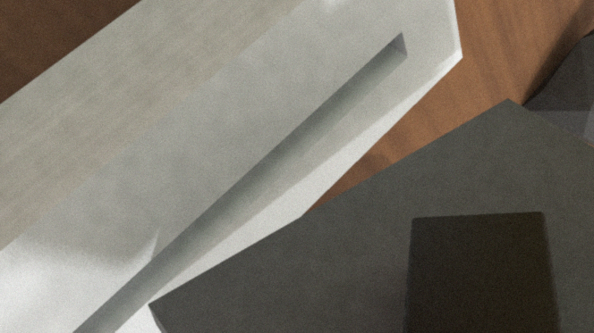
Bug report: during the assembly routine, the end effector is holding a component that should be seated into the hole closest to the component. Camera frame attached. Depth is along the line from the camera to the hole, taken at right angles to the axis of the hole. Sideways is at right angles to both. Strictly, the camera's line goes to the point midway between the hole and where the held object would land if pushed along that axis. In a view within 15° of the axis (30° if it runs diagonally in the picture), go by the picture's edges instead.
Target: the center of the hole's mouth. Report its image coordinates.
(246, 191)
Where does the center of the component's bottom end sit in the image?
(353, 196)
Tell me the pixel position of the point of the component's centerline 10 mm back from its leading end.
(402, 236)
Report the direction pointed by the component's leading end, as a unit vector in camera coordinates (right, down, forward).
[-0.65, -0.38, 0.66]
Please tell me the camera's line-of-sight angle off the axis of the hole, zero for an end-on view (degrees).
55°
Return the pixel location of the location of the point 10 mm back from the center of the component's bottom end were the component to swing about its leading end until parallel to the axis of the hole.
(412, 239)
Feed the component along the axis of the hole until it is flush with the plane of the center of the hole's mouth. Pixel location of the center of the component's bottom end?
(320, 170)
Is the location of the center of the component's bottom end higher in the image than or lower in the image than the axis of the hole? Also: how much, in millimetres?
Higher, 7 mm
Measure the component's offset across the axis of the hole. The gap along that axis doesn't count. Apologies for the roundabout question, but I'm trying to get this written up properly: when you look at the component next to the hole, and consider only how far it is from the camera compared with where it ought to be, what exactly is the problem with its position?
It's too far from the camera
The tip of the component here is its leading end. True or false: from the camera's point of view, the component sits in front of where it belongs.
False
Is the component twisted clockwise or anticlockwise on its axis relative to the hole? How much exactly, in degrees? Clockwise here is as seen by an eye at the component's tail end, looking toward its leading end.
Clockwise, 14°
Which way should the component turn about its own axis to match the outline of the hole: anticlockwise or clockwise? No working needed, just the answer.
Anticlockwise
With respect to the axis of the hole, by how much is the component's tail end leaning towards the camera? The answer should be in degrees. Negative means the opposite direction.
13
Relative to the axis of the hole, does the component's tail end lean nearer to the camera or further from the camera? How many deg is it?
Nearer, 13°
